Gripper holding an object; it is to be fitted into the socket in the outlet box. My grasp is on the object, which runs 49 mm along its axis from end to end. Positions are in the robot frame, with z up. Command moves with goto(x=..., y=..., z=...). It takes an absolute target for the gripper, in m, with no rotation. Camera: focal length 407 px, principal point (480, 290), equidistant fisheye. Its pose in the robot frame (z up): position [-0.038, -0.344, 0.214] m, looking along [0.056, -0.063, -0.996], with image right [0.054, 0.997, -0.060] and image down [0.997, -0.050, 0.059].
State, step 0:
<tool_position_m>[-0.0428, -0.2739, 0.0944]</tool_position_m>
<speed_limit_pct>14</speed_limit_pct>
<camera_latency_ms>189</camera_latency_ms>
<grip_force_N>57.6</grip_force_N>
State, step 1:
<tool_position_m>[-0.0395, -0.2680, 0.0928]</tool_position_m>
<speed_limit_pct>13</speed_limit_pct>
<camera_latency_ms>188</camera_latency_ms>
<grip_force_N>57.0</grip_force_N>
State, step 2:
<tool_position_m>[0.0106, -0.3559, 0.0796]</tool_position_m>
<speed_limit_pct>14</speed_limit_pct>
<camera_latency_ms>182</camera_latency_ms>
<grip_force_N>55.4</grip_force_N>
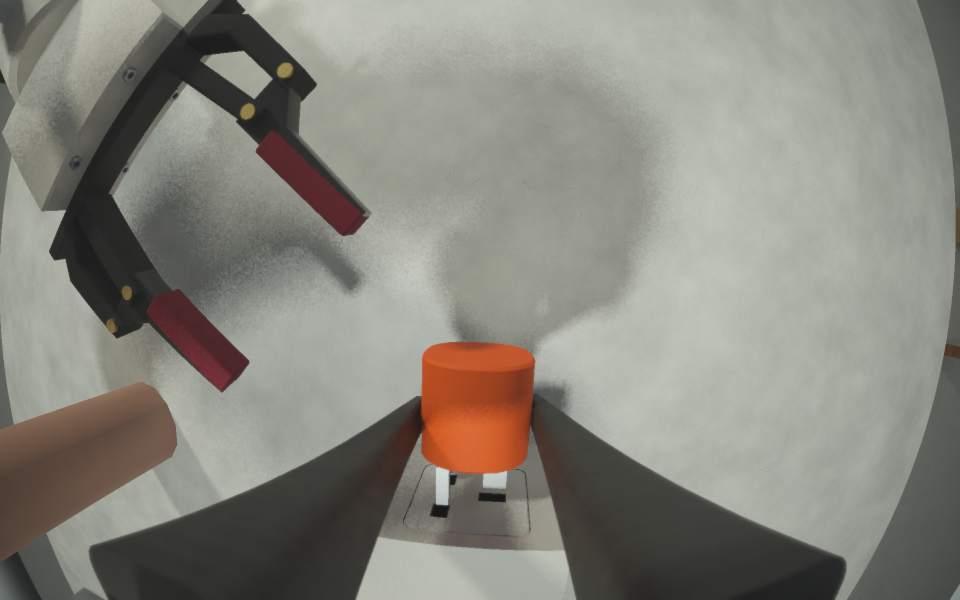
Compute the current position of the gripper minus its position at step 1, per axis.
[0.0501, -0.0879, -0.0132]
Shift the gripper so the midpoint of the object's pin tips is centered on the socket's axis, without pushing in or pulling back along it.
goto(x=0.0106, y=-0.3564, z=0.0804)
